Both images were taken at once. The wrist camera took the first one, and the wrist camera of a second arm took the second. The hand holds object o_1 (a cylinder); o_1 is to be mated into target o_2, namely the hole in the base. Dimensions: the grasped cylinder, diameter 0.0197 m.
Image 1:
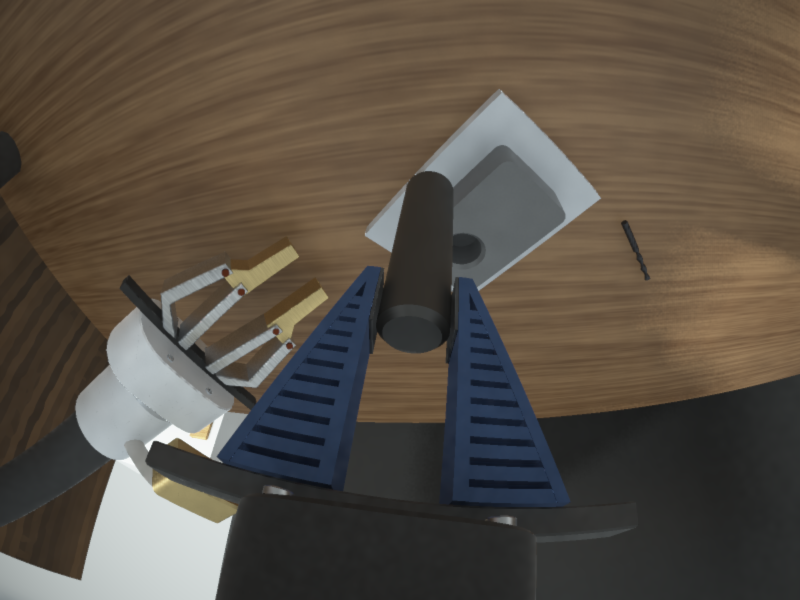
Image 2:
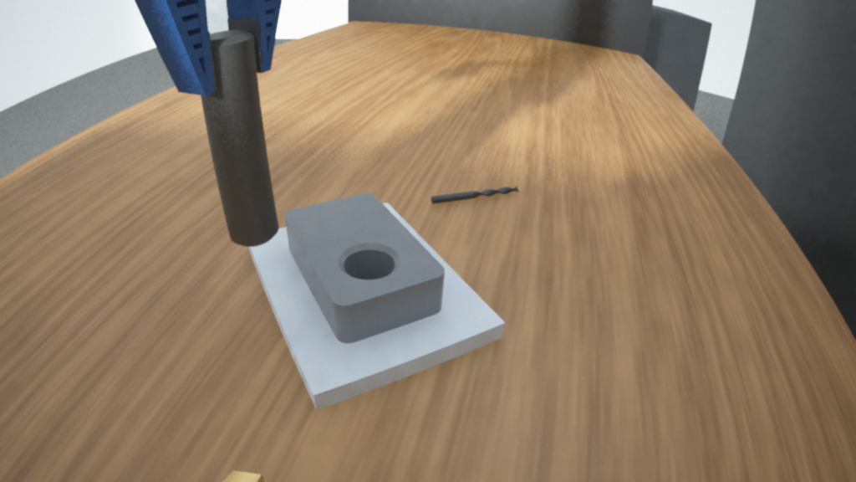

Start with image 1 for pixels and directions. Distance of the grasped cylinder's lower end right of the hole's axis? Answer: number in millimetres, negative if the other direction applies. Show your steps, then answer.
Tip at [430, 189], hole at [462, 251]
Gap along the axis ≈ 10.4 mm
Pushed straight in, it lands at [430, 178]
Its miss has a component of 29.4 px left
Scale that way ≈ 2.12 px/mm
Offset = 29.4 / 2.12 = 13.9 mm
Answer: -13.9

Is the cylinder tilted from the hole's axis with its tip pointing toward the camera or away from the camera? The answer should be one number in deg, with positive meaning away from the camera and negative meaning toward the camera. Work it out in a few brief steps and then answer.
If it were straight, the cylinder would be seen about 29° from end-on
It's seen about 29° from end-on
Its tail end leans 29 - 29 = 0°
Answer: 0

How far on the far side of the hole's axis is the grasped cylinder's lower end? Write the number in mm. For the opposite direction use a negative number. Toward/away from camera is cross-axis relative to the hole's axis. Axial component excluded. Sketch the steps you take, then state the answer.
Image 1: tip at [430, 189], hole at [462, 251]
Image 2: tip at [255, 234], hole at [369, 260]
Let g be the gap along the axis, d the offset away from image 1's camera, and s the offset to the right in image 1
s ≈ -13.9 mm
In image 1 it looks -26.9 mm out along the axis: 0.63 g + 0.78 d + 0.05 s = -26.9
In image 2 it looks 10.9 mm out along the axis: 0.81 g - 0.24 d + 0.54 s = 10.9
Solving: g = 10.3 mm, d = -41.9 mm
Answer: -41.9
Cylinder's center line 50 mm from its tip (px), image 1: [420, 268]
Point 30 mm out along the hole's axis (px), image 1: [464, 294]
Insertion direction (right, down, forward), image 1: [0.07, -0.72, 0.69]
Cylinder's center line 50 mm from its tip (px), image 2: [232, 112]
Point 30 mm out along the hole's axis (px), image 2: [367, 191]
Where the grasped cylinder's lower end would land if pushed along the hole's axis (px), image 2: [259, 256]
